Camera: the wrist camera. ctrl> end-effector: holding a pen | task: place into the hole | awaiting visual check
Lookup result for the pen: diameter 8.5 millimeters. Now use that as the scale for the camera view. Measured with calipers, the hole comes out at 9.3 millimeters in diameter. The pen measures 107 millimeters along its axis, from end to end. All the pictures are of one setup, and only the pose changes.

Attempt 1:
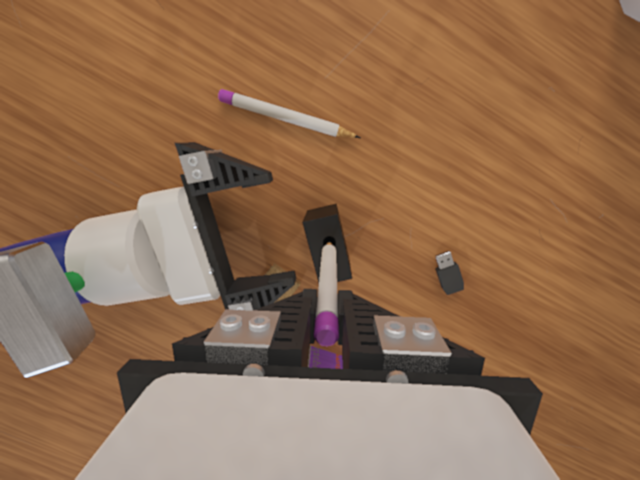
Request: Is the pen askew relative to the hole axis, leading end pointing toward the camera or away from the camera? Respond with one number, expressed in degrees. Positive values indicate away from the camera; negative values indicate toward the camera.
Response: 0
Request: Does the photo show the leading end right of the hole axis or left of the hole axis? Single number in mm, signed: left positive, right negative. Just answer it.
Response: 0.0
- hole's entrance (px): (329, 242)

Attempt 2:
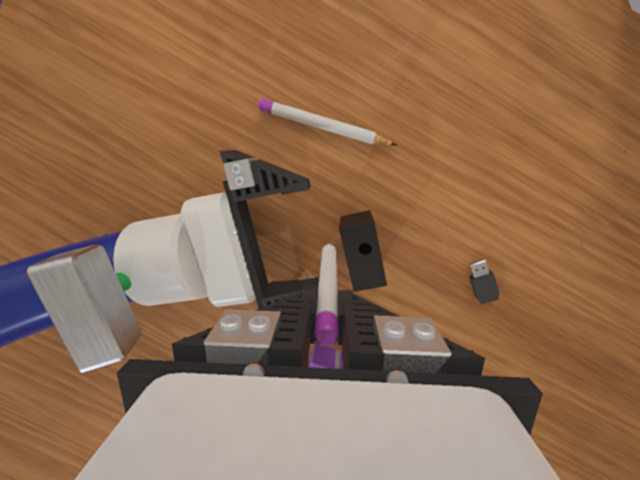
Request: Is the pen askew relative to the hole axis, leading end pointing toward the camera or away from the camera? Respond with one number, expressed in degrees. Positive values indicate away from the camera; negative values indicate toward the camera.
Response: -1
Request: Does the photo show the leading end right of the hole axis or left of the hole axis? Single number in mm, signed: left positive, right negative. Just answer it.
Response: +24.9
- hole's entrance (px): (365, 249)
